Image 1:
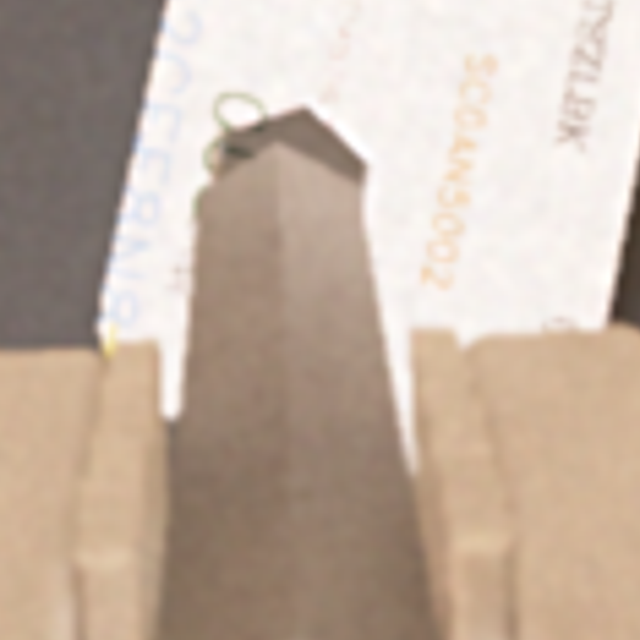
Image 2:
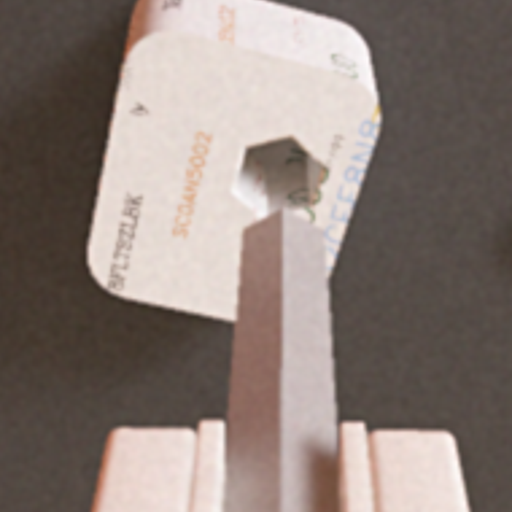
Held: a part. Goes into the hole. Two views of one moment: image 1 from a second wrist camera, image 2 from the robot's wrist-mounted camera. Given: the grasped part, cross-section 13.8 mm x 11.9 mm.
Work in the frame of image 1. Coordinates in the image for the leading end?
(280, 236)
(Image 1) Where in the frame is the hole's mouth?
(289, 192)
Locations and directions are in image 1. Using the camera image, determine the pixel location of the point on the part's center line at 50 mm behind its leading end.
(290, 481)
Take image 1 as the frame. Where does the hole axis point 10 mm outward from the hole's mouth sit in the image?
(286, 209)
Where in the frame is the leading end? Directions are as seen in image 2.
(283, 251)
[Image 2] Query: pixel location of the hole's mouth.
(278, 179)
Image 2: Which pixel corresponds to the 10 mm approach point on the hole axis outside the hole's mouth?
(280, 210)
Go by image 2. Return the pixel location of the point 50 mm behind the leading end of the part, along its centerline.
(281, 436)
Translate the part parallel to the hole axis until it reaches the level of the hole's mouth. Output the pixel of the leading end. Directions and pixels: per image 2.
(279, 177)
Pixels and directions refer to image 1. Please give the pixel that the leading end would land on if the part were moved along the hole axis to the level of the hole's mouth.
(287, 196)
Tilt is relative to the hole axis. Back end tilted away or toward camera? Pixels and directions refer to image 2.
toward
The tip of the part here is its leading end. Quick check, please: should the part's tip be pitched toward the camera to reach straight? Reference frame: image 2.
Yes
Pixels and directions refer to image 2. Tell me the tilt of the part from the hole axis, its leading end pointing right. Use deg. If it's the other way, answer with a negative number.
1
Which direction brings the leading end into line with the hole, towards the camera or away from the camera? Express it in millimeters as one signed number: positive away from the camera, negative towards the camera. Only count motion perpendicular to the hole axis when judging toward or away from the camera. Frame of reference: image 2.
0.2
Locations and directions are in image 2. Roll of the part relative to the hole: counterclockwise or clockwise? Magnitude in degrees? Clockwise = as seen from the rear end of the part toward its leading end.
counterclockwise, 15°
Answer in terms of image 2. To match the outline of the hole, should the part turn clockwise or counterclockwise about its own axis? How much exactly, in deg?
clockwise, 15°
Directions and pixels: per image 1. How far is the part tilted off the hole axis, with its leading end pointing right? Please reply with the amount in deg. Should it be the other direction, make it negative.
-2
